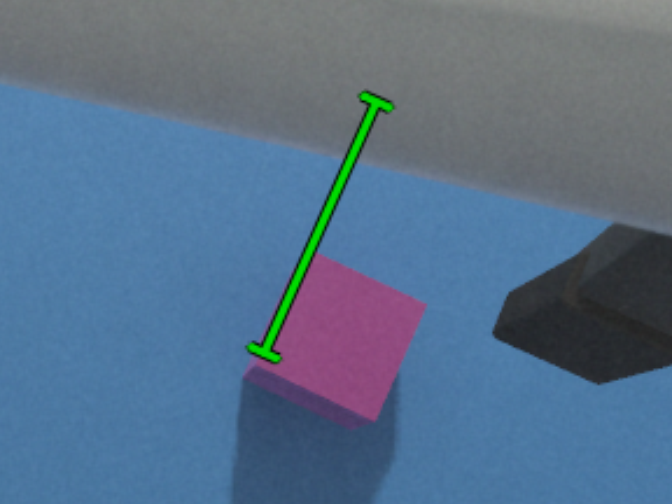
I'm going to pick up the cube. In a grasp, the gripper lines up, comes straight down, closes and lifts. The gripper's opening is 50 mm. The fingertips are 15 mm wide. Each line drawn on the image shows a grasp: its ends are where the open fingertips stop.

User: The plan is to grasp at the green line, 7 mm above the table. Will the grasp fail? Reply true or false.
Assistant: true
